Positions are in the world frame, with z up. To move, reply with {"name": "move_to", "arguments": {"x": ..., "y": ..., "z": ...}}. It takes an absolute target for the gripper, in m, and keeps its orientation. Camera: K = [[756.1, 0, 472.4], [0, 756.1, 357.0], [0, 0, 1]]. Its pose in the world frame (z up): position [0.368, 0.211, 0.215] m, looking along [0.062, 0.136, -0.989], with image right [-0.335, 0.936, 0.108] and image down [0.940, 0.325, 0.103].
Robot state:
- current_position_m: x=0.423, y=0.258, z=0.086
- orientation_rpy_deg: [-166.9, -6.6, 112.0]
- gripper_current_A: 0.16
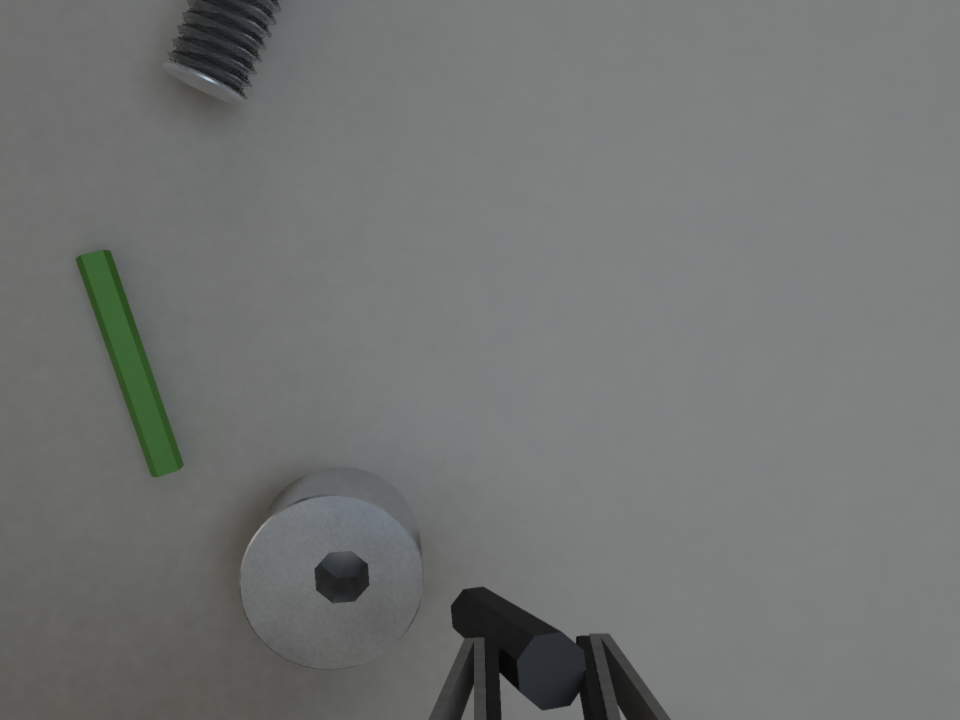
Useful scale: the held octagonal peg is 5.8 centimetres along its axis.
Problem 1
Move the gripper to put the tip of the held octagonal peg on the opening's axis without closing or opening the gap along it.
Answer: {"name": "move_to", "arguments": {"x": 0.429, "y": 0.226, "z": 0.086}}
